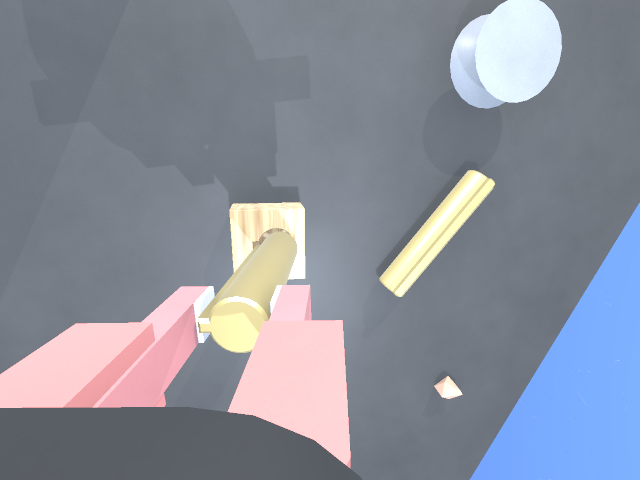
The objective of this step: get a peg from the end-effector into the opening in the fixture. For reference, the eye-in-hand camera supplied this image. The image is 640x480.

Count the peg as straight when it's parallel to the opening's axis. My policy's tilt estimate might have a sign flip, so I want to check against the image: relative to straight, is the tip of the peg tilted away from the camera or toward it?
The tip is tilted away from the camera.

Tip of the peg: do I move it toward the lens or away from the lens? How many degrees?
Toward the lens, 2°

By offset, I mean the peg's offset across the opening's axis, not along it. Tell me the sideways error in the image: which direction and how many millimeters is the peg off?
Right, 2.2 mm

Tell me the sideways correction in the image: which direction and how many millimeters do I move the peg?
Left, 2.2 mm

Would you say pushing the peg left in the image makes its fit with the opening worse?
No

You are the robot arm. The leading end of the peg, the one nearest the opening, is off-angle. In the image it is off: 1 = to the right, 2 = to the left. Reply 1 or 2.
1
